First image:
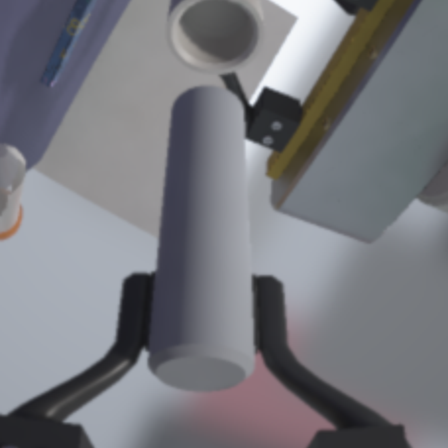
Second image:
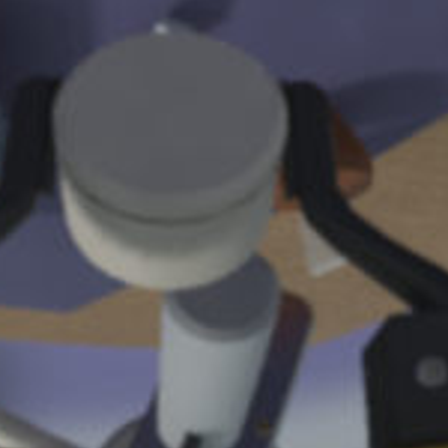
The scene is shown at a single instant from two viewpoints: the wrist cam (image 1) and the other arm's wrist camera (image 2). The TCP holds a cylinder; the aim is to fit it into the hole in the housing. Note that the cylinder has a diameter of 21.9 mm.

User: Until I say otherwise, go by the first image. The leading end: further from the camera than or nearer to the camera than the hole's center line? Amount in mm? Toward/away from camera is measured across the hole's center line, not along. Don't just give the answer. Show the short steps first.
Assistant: The first image: leading end at (207, 110), hole at (215, 34)
The second image: leading end at (223, 286), hole at (168, 200)
Let g be the gap along the axis, d the offset away from the first image's camera, and s the offset to the right in the first image
s ≈ -1.9 mm
In the first image it looks 23.0 mm out along the axis: 0.53 g + 0.85 d + 0.01 s = 23.0
In the second image it looks 10.4 mm across the axis (right is positive): 0.94 d - 0.34 s = 10.4
Solving: g = 26.8 mm, d = 10.4 mm
Final answer: 10.4 mm further
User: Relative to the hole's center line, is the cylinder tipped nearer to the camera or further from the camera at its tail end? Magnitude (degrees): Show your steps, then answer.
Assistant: If it were straight, the cylinder would be seen about 40° from end-on
It's seen about 39° from end-on
Its tail end leans 40 - 39 = 1° nearer to the camera, so its leading end points further from the camera
Final answer: 1 deg nearer
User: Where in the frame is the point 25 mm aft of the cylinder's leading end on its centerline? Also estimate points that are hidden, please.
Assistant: (206, 169)
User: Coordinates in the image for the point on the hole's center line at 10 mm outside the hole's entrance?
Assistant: (215, 51)
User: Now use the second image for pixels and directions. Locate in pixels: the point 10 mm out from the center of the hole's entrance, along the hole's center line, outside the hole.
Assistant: (167, 231)
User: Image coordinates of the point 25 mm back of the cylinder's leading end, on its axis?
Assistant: (214, 339)
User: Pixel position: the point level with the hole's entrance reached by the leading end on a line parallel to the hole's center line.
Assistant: (233, 209)
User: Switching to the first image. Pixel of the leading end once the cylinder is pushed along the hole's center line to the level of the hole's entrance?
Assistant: (208, 60)
